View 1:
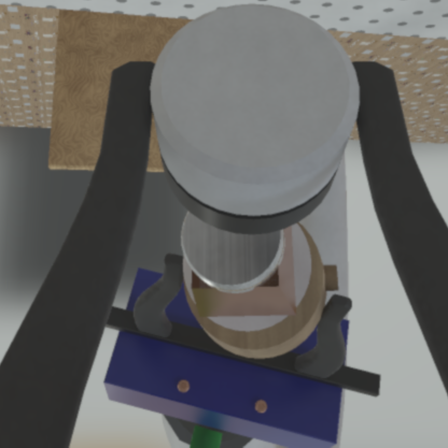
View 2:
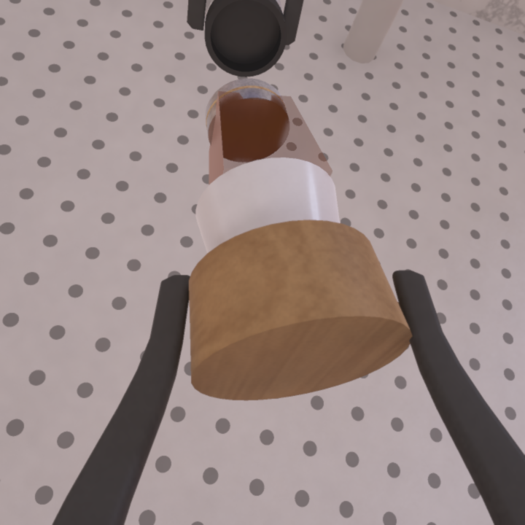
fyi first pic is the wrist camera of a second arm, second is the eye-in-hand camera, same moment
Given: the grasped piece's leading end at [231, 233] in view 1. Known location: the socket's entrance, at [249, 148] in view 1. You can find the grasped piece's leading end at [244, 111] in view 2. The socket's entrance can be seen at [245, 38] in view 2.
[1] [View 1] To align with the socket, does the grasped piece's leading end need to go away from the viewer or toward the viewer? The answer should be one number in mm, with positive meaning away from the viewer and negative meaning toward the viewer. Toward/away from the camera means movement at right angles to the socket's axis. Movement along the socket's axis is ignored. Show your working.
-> View 1: leading end at [231, 233], socket at [249, 148]
View 2: leading end at [244, 111], socket at [245, 38]
Let g be the gap along the axis, d the offset away from view 1's camera, and s the offset to the right in view 1
s ≈ -2.7 mm
In view 1 it looks 21.3 mm out along the axis: 0.43 g - 0.9 d - 0.02 s = 21.3
In view 2 it looks 20.9 mm out along the axis: 0.42 g + 0.89 d + 0.18 s = 20.9
Solving: g = 50.2 mm, d = 0.4 mm
=> -0.4
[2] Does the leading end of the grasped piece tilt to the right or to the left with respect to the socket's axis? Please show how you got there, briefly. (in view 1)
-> Leading end at [231, 233]
50 mm back along its center line: [249, 267]
If it were straight, that would be at [229, 285]
The difference has a component of 19.1 px to the right
At about 3.21 px/mm, that's 19.1 / 3.21 = 6.0 mm
Its rear end leans asin(6.0 / 50) = 7° that way, so its leading end points to the left
=> left
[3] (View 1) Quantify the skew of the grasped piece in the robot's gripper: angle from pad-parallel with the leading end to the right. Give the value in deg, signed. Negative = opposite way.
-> -9
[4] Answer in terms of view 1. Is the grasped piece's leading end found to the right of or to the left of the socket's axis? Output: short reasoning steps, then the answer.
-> Leading end at [231, 233], socket at [249, 148]
Gap along the axis ≈ 50.6 mm
Pushed straight in, it lands at [234, 145]
Its miss has a component of 14.7 px to the left
Scale that way ≈ 5.49 px/mm
Offset = 14.7 / 5.49 = 2.7 mm
=> left
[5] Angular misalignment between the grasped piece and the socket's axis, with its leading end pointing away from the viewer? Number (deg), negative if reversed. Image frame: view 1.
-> -7
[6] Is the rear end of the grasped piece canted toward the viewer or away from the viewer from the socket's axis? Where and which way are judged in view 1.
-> away
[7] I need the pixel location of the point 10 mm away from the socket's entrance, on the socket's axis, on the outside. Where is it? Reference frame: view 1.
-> [247, 170]
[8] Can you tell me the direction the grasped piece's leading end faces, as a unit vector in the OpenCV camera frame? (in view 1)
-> [-0.13, -0.44, -0.89]
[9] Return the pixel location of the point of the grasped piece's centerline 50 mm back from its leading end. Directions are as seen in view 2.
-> [273, 238]
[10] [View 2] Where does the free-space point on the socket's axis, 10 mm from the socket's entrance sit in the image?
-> [247, 50]
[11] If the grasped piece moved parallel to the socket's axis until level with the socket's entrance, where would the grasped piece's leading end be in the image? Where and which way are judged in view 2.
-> [239, 38]
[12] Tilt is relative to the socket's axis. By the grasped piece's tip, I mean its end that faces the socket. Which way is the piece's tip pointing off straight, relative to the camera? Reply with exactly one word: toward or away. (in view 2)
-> toward
